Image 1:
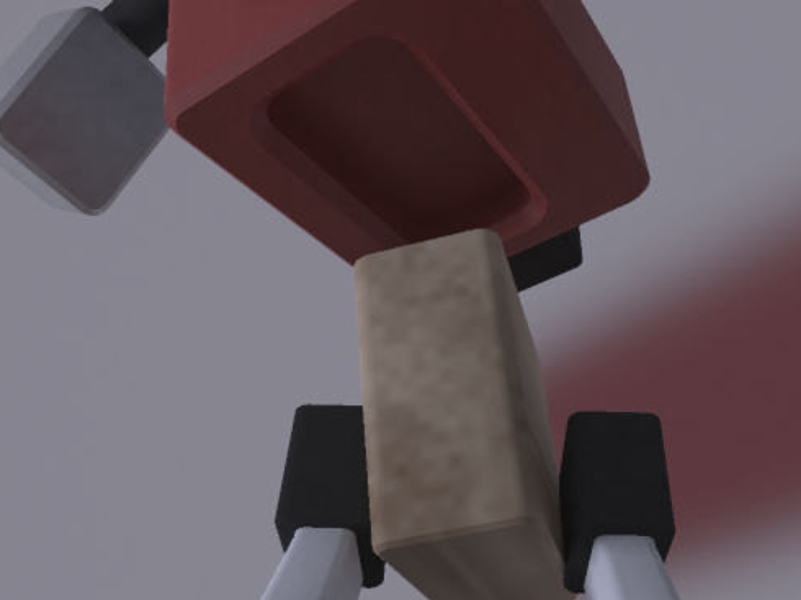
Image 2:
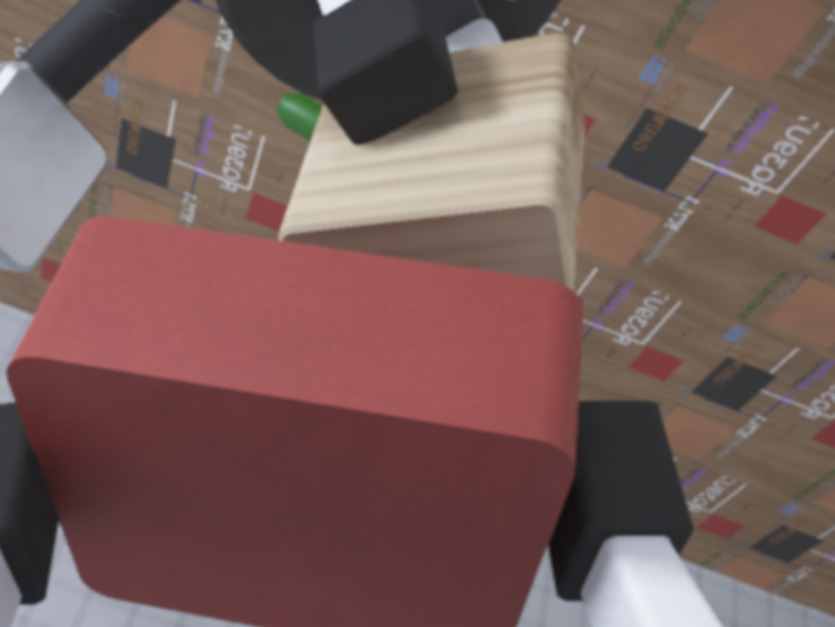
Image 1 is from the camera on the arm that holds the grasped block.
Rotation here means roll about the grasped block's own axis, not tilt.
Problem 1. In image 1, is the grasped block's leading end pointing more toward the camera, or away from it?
Away

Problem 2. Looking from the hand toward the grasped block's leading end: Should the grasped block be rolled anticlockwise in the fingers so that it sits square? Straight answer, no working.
No

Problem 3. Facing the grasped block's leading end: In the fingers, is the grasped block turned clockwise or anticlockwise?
Clockwise
